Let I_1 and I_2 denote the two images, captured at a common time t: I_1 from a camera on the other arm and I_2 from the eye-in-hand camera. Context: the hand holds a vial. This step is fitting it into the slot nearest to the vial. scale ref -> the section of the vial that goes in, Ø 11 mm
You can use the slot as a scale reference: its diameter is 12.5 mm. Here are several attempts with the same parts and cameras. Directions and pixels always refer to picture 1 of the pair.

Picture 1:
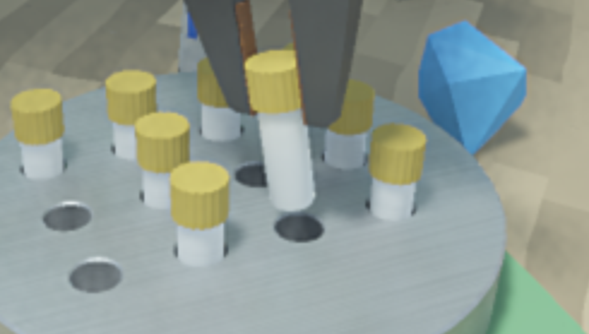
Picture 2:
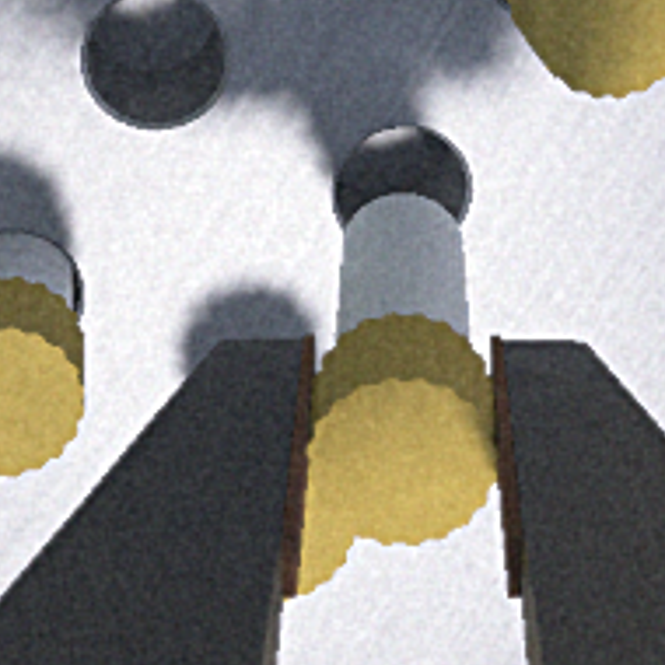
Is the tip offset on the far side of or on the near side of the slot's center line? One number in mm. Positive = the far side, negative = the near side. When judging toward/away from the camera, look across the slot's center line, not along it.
-0.9

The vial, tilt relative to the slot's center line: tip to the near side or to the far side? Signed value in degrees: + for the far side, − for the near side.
-3

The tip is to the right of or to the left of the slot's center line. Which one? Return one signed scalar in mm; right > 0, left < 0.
-2.0
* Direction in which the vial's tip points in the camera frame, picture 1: [0.15, 0.79, 0.59]

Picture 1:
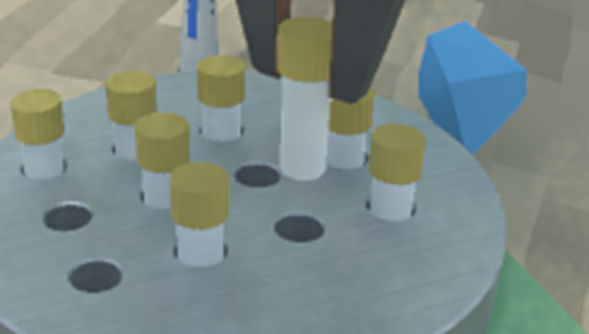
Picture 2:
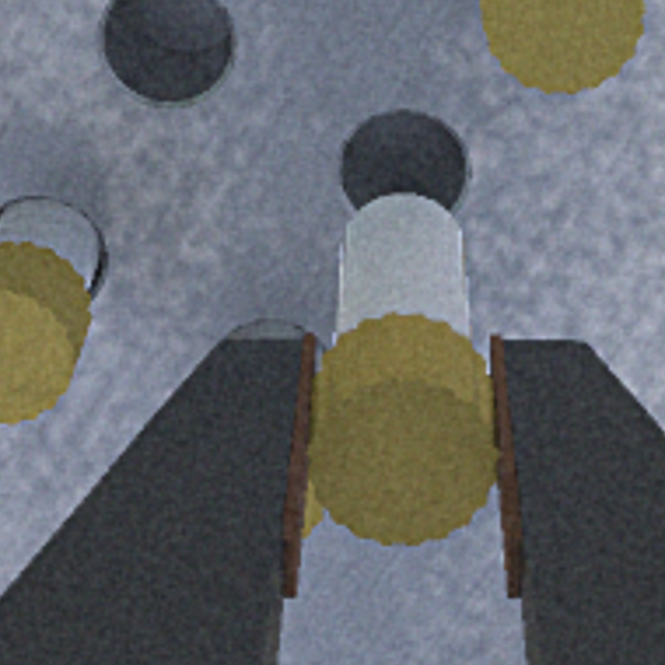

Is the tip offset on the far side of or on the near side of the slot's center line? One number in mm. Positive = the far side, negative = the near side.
0.0

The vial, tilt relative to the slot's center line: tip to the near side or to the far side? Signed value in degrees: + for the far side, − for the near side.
0

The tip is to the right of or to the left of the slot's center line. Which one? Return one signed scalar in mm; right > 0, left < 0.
0.0
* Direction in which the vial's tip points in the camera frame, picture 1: [0.01, 0.76, 0.65]
